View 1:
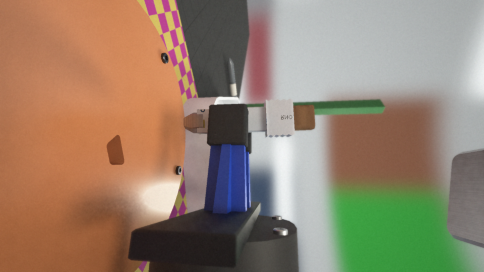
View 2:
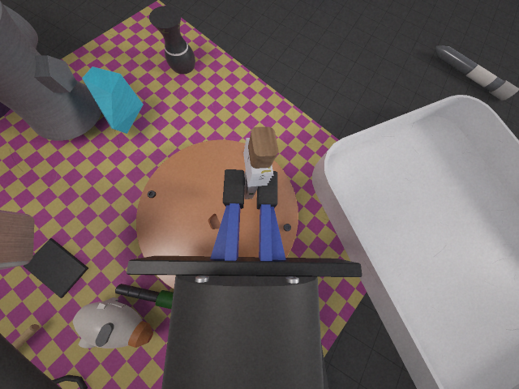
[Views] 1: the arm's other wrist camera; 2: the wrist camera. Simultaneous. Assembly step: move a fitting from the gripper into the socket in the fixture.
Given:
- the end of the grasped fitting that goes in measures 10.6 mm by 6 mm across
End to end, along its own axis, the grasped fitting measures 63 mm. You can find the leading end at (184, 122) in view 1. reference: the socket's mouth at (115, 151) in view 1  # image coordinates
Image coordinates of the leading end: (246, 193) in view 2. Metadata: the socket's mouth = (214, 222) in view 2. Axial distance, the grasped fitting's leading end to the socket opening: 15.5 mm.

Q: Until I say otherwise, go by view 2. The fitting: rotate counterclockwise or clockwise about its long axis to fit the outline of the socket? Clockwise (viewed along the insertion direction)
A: counterclockwise
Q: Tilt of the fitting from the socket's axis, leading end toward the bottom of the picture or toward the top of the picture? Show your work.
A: Leading end at (246, 193)
50 mm back along its center line: (258, 158)
If it were straight, that would be at (244, 163)
The difference has a component of 5.6 px toward the top of the picture
At about 2.23 px/mm, that's 5.6 / 2.23 = 2.5 mm
Its back end leans asin(2.5 / 50) = 3° that way, so its leading end points toward the bottom of the picture
Answer: down
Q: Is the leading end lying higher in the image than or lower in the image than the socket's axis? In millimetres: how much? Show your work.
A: Leading end at (246, 193), socket at (214, 222)
Gap along the axis ≈ 15.5 mm
Pushed straight in, it lands at (246, 198)
Its miss has a component of 24.1 px toward the top of the picture
Scale that way ≈ 1.33 px/mm
Offset = 24.1 / 1.33 = 18.1 mm
Answer: higher, 18.1 mm
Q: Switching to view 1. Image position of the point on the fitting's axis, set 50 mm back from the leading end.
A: (286, 118)
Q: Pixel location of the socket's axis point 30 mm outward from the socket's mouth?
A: (192, 151)
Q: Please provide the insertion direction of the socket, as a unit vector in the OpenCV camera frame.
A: [-0.99, 0.01, 0.13]
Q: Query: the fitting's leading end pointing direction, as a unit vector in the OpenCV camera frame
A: [-1.00, 0.04, 0.01]
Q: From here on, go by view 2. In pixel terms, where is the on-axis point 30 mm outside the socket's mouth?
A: (204, 217)
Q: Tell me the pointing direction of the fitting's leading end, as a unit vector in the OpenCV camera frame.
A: [-0.17, 0.29, 0.94]
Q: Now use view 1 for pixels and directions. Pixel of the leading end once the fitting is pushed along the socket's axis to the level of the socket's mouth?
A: (155, 123)
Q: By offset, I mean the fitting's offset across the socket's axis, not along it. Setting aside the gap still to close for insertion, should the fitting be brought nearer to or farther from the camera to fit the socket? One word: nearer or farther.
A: nearer
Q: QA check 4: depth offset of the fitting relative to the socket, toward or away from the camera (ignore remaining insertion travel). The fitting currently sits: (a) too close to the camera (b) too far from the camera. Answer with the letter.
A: b
